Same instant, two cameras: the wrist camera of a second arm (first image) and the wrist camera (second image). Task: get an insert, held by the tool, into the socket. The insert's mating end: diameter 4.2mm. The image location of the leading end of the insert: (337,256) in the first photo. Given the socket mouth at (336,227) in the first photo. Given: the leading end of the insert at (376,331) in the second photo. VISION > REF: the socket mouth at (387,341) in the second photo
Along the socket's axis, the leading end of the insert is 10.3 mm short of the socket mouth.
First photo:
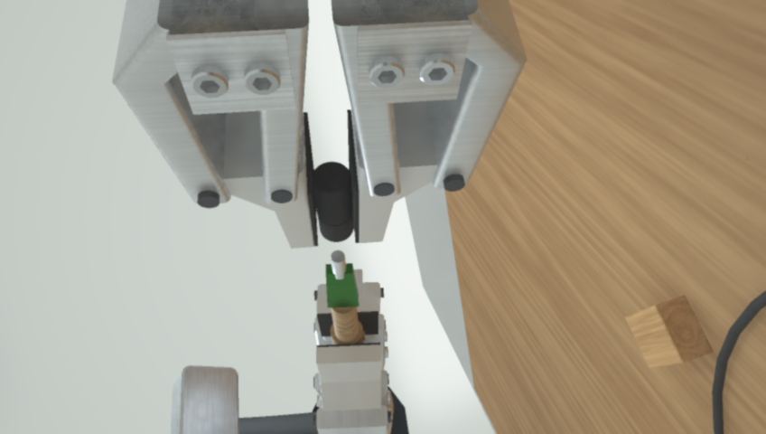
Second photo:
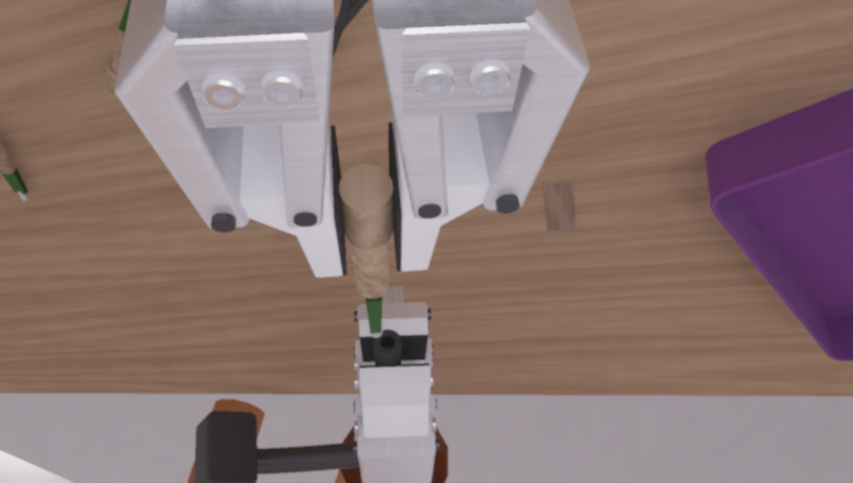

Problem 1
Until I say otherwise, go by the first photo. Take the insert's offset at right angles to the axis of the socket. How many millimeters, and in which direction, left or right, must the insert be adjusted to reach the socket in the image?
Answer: 0.7 mm, right
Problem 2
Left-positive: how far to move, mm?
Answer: -0.7 mm
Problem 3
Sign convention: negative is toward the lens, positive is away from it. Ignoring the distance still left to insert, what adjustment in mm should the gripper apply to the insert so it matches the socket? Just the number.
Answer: 3.5
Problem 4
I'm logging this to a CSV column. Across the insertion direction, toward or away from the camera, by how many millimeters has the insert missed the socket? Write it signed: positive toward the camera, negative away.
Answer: 3.5
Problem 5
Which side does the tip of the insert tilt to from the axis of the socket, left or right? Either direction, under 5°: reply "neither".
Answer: neither
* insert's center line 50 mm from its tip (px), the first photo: (345,318)
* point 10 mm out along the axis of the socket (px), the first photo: (338,244)
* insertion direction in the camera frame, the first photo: [0.00, -0.51, -0.86]
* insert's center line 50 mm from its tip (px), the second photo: (370,253)
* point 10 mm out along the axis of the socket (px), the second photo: (387,330)
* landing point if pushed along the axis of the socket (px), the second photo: (376,343)
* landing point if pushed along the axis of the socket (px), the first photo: (335,239)
